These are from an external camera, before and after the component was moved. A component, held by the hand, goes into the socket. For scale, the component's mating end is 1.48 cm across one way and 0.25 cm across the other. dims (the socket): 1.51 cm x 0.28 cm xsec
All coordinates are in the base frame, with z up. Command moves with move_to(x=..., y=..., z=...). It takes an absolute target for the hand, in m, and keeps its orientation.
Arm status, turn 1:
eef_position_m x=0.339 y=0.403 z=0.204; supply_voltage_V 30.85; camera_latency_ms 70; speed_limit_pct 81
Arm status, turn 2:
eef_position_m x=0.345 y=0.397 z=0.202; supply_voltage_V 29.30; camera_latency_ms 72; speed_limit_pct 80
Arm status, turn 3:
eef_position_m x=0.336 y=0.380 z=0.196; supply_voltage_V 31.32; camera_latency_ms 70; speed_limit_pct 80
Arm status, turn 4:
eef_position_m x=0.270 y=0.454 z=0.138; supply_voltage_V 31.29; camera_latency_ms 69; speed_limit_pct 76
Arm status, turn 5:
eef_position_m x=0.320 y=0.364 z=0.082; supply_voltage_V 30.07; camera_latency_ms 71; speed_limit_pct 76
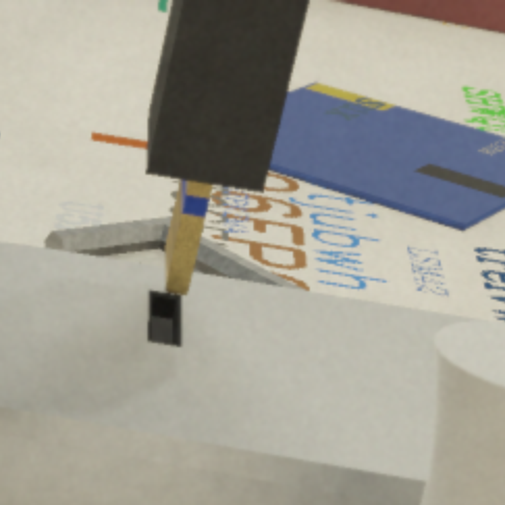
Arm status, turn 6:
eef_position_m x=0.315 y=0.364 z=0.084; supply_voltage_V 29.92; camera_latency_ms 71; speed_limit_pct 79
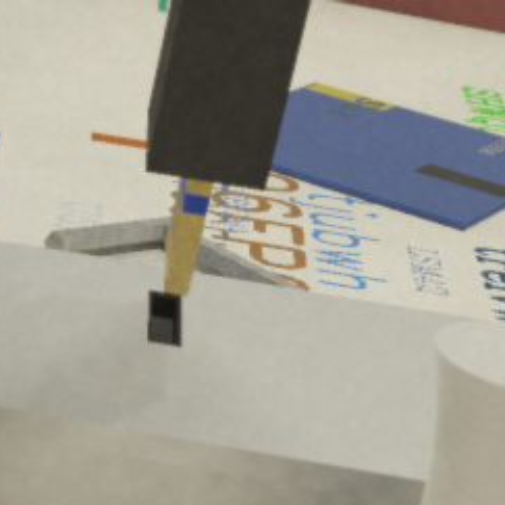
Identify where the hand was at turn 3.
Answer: x=0.336 y=0.380 z=0.196
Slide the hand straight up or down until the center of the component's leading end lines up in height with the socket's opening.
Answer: move_to(x=0.315, y=0.364, z=0.078)
